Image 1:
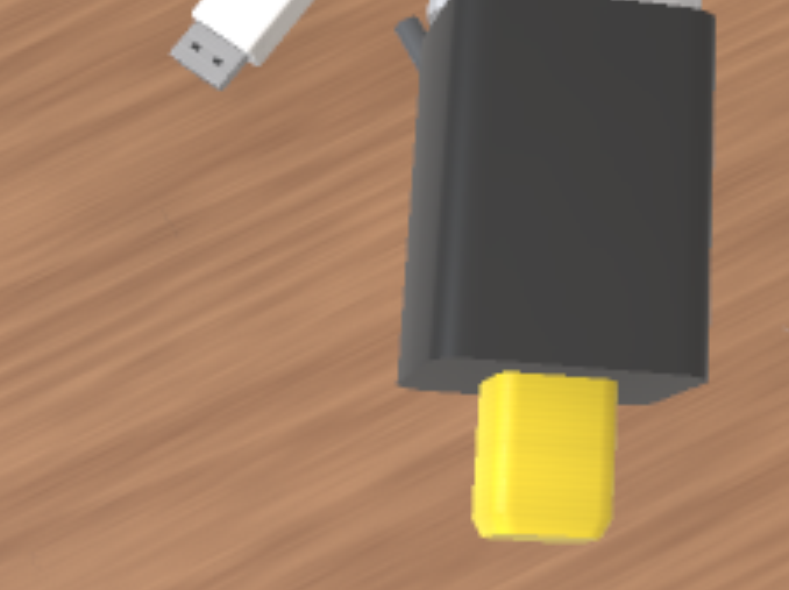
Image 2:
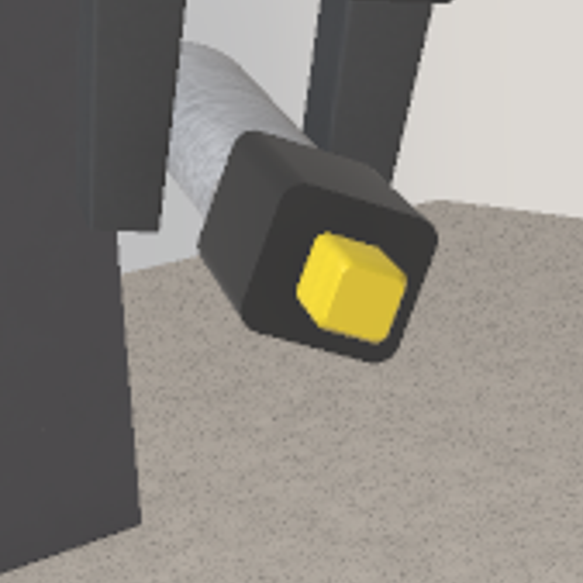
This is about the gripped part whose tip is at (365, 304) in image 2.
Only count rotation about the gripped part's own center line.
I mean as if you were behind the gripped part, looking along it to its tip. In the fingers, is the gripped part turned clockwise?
no
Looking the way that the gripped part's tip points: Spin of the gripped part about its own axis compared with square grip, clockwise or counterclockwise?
counterclockwise
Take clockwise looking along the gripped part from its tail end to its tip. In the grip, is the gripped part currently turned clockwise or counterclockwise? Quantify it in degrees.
counterclockwise, 13°
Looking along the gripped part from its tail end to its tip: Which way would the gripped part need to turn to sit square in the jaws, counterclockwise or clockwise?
clockwise
